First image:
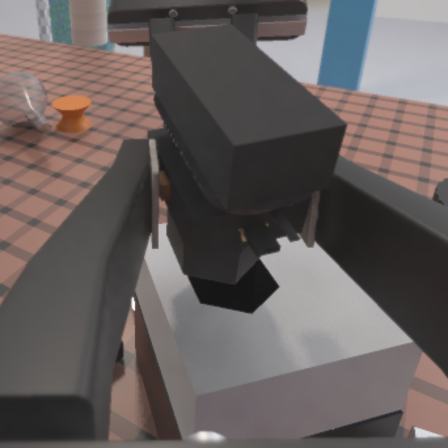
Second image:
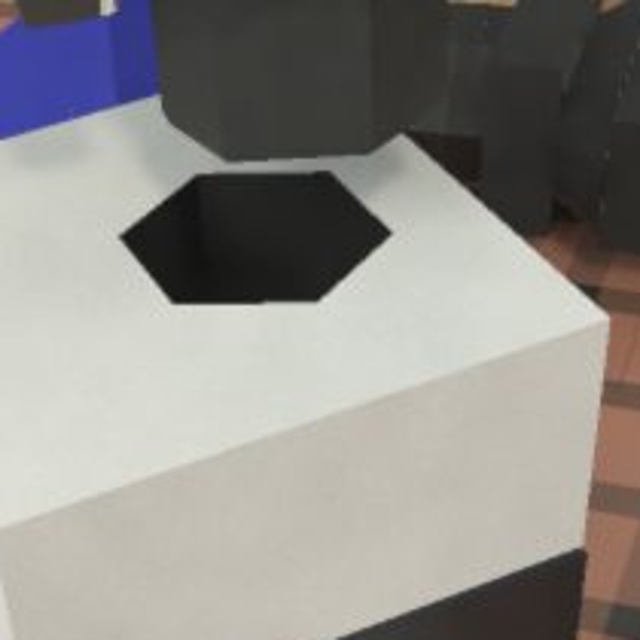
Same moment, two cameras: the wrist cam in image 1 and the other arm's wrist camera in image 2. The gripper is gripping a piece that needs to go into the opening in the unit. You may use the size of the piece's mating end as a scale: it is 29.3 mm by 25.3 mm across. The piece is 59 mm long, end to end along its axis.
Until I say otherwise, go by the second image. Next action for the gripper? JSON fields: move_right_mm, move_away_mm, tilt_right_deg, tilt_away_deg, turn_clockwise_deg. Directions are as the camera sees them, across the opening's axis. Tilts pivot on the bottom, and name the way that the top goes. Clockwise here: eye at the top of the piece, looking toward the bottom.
{"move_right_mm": -5.7, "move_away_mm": -1.5, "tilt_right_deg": 1, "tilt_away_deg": -9, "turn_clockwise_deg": 1}

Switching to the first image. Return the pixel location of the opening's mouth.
(230, 277)

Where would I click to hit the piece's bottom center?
(214, 247)

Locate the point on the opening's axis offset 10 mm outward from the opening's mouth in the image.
(232, 252)

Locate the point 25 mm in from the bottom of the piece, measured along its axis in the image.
(220, 184)

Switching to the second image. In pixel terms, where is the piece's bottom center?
(303, 116)

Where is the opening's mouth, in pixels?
(254, 235)

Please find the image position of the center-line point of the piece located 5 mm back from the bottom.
(301, 66)

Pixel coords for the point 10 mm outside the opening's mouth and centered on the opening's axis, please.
(249, 149)

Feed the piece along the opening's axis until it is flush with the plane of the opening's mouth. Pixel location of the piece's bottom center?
(307, 224)

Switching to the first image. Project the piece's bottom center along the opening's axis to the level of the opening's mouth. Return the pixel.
(211, 278)
